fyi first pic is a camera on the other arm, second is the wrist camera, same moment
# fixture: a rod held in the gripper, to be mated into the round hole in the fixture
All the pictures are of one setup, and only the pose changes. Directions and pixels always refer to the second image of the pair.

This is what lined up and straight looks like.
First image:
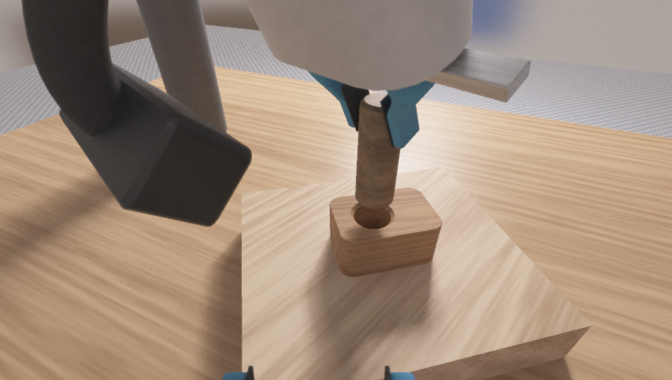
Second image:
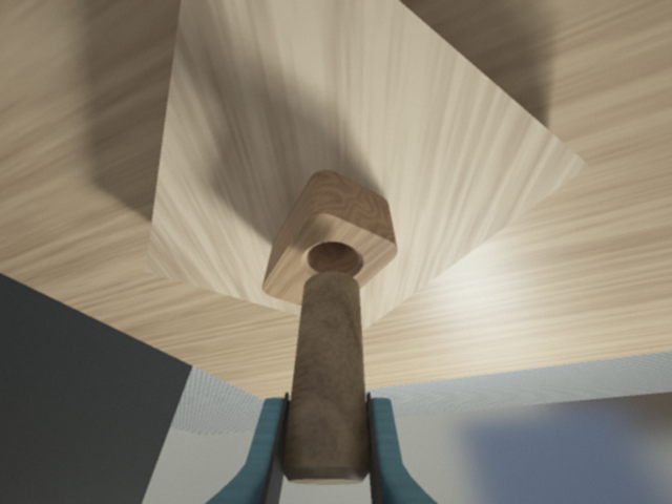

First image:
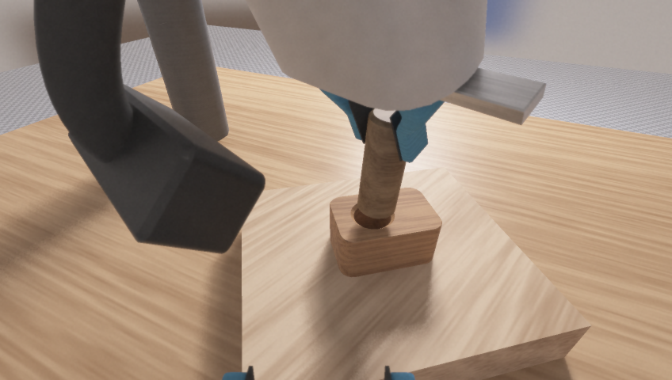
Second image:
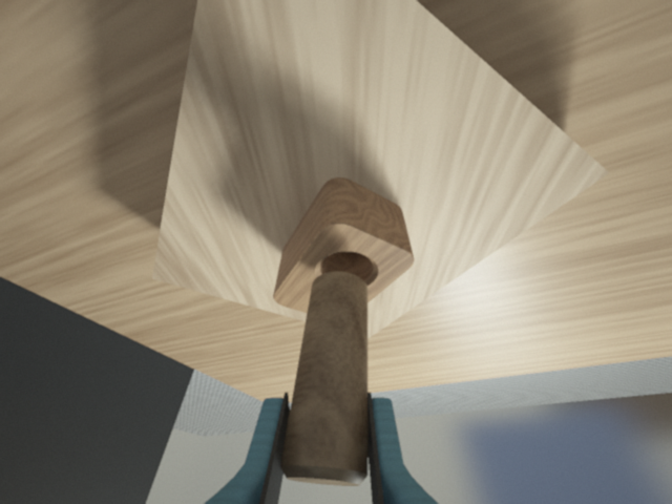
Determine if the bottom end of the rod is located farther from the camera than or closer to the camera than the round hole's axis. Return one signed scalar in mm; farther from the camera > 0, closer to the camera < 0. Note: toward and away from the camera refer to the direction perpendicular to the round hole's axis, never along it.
-0.9
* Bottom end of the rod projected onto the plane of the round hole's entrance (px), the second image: (340, 271)
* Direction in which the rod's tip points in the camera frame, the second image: [0.07, -0.72, 0.70]

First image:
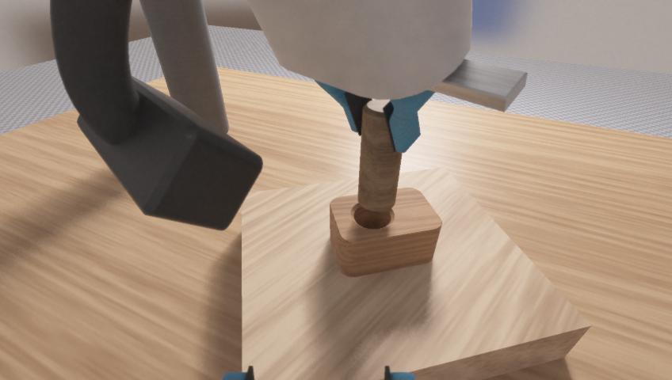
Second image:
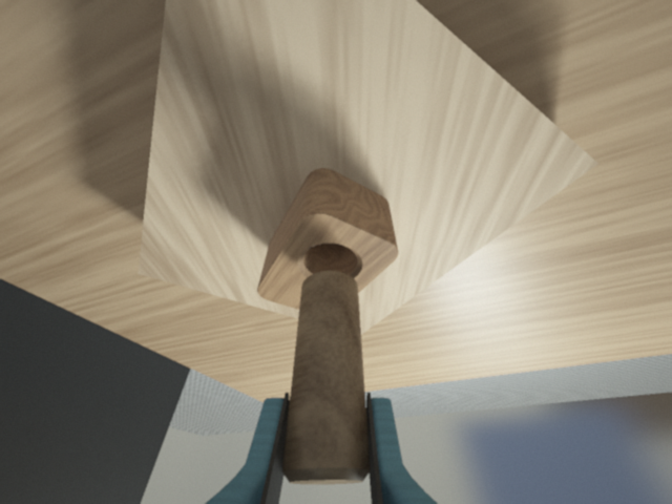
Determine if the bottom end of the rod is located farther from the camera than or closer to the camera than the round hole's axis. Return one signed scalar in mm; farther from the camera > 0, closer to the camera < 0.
2.5
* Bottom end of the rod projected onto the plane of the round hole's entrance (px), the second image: (330, 269)
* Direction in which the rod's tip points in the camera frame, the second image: [-0.01, -0.72, 0.69]

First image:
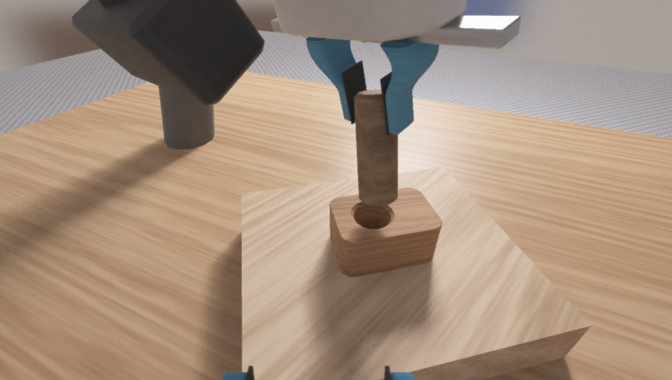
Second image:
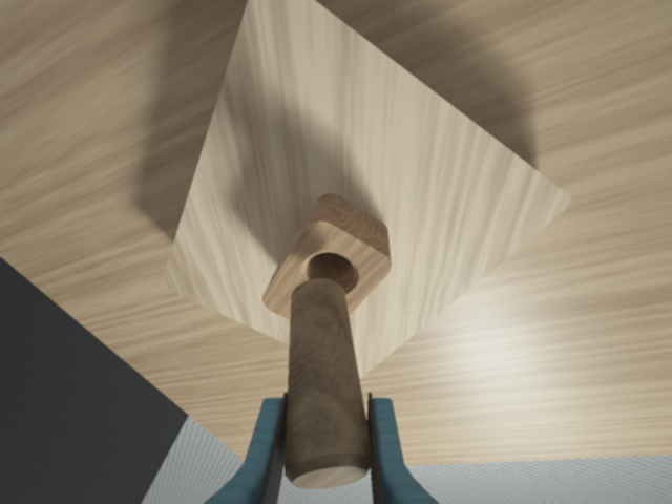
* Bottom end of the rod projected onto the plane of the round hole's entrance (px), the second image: (323, 274)
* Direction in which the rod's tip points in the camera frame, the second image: [-0.12, -0.61, 0.78]
